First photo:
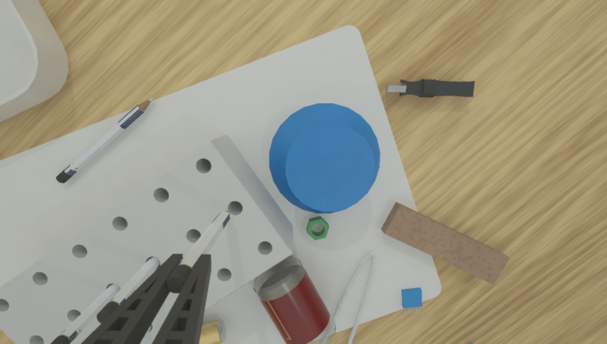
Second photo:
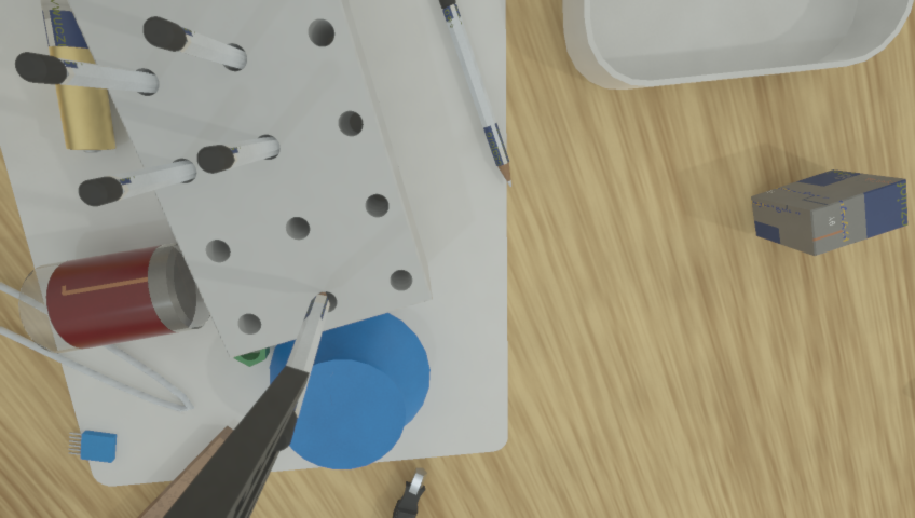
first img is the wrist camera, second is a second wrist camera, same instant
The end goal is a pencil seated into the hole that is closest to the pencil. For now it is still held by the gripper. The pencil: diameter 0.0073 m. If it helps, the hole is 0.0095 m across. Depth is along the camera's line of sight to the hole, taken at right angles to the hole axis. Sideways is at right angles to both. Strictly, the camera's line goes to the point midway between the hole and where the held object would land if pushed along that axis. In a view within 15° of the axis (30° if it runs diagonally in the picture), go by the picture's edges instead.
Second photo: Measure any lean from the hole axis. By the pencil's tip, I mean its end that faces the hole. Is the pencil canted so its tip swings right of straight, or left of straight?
Left
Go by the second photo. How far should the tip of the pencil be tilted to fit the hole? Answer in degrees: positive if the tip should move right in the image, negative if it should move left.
+3°
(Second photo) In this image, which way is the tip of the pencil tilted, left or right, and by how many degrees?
Left, 3 degrees
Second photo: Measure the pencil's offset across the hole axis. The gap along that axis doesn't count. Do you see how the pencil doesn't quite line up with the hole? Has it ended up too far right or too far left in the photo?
It's ended up too far left.
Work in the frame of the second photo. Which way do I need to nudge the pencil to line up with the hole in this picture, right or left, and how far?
Right, 2 mm
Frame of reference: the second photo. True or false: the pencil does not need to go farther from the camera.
False
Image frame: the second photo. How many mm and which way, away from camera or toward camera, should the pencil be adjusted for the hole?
4 mm away from the camera.
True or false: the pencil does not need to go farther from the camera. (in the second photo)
False
